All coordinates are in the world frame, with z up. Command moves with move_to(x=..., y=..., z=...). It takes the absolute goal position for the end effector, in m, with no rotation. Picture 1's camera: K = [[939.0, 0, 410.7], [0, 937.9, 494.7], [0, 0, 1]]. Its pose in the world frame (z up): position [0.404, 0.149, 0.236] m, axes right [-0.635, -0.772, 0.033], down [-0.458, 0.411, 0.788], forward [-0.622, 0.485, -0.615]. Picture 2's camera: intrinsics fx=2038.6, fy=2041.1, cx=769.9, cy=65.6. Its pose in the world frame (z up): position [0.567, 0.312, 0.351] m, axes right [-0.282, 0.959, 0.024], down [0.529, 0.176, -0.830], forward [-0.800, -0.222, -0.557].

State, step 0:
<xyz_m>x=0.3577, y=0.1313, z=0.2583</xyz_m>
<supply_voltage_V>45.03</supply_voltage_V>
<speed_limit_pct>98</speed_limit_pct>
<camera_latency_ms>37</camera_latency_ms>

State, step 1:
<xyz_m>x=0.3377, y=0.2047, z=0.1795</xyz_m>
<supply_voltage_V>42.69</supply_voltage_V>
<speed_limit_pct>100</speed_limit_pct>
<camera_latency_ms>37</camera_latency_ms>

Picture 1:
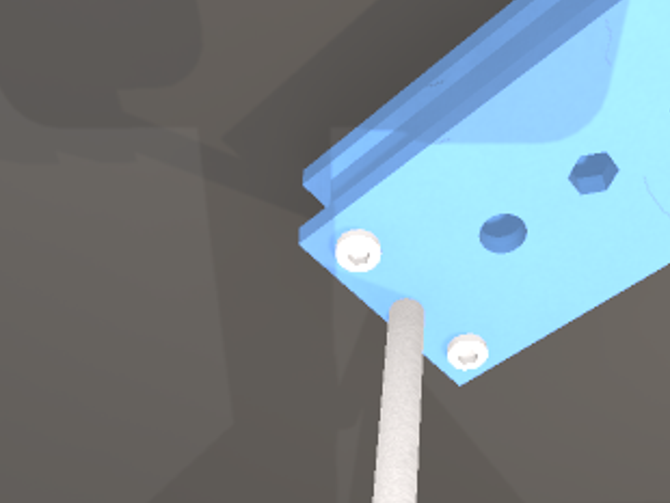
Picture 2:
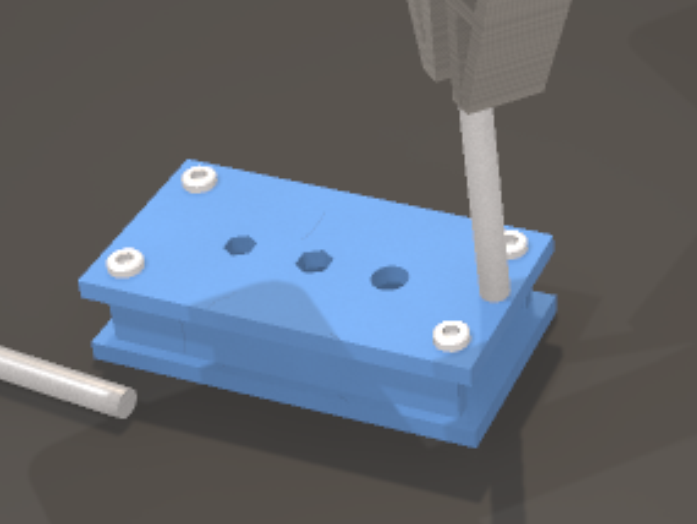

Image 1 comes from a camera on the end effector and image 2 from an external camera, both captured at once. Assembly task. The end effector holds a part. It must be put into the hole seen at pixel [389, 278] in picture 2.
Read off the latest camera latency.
37 ms

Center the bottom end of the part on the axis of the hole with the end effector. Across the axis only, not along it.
move_to(x=0.3395, y=0.1869, z=0.1795)

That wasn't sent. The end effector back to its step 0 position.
move_to(x=0.3577, y=0.1313, z=0.2583)

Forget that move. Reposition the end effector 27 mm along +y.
move_to(x=0.3377, y=0.2317, z=0.1795)
